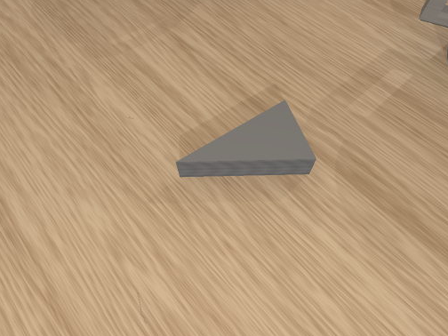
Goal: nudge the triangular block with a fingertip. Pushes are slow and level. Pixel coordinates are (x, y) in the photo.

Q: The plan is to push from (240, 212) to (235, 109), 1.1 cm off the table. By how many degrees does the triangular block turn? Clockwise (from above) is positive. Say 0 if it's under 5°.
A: 67
